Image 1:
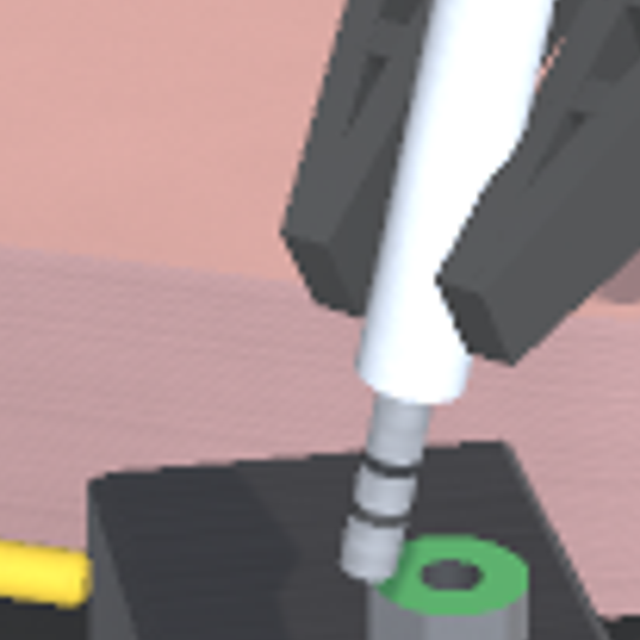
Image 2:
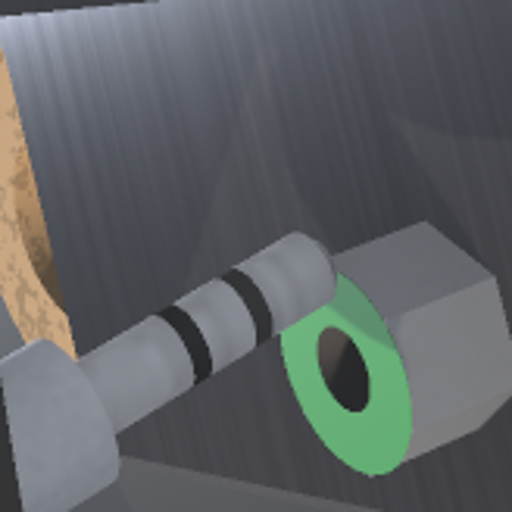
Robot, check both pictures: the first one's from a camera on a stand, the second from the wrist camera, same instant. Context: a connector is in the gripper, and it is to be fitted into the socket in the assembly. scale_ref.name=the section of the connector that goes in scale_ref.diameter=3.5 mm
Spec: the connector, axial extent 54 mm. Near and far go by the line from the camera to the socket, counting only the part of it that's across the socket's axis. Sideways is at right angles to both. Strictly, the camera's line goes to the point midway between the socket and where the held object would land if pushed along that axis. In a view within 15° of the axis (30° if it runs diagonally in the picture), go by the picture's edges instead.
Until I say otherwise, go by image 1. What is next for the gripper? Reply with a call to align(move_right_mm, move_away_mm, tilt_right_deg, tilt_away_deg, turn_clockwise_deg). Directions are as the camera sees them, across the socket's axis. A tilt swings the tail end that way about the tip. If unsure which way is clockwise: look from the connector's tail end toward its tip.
align(5.2, 0.4, -10, 0, 0)
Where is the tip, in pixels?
(366, 572)
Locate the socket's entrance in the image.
(450, 576)
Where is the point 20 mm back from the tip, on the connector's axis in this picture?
(429, 286)
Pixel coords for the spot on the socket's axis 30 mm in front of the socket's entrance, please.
(465, 130)
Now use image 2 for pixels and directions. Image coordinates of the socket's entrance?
(343, 369)
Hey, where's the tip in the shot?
(319, 261)
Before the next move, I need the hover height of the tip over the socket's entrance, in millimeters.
0.4
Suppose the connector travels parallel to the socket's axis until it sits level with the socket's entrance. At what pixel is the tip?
(325, 259)
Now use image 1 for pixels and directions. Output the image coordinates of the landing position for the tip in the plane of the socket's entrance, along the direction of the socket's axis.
(366, 577)
